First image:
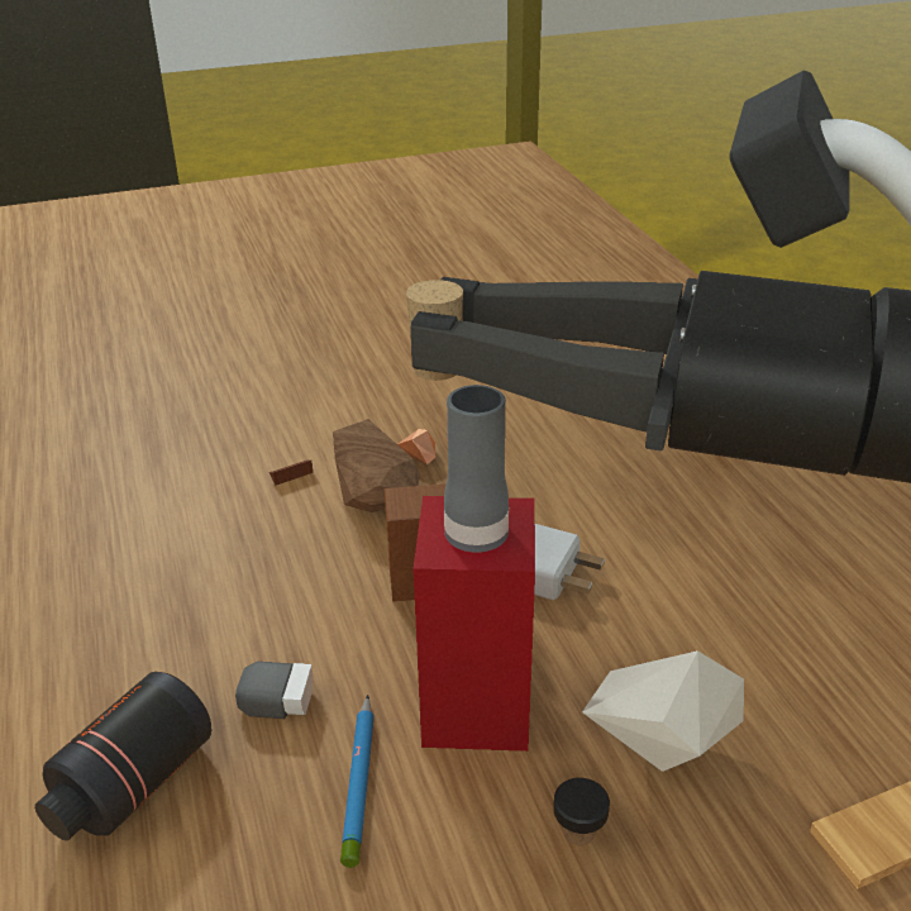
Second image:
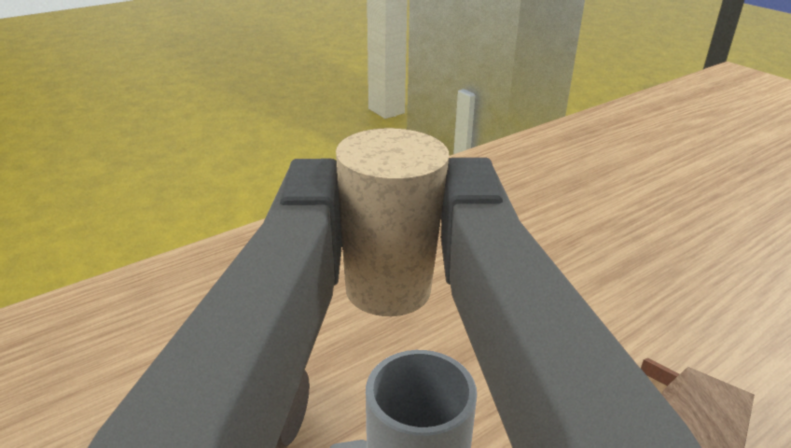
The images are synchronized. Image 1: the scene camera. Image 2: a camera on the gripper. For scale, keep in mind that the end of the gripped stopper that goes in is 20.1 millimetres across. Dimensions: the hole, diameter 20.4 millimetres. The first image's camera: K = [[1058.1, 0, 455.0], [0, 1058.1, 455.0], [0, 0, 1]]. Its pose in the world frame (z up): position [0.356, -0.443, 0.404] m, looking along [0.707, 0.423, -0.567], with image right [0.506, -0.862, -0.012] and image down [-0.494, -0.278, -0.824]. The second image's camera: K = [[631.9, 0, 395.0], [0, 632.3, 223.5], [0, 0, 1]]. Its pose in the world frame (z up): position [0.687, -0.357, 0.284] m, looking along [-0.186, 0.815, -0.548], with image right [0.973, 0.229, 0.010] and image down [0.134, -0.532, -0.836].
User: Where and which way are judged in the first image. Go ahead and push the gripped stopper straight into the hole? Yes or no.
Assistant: No. Move the gripped stopper 15.4 mm right and 2.7 mm away from the camera. Then slide it straight in.
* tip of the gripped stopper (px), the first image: [437, 369]
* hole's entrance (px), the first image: [476, 399]
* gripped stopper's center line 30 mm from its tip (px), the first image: [434, 298]
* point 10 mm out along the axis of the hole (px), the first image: [476, 377]
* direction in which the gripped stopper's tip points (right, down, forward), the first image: [0.02, 0.84, 0.55]
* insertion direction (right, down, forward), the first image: [0.01, 0.82, 0.57]
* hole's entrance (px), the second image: [421, 388]
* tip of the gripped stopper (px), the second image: [388, 288]
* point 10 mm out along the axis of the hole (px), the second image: [422, 354]
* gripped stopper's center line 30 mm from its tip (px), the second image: [392, 165]
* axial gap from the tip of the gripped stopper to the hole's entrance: 15.8 mm
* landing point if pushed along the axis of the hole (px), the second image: [388, 342]
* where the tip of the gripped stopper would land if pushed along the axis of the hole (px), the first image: [438, 403]

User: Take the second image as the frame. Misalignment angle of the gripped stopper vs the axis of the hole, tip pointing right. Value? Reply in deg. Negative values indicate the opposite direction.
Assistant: -1

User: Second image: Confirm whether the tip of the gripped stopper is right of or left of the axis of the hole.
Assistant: left

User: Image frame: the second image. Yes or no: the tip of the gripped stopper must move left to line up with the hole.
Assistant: no
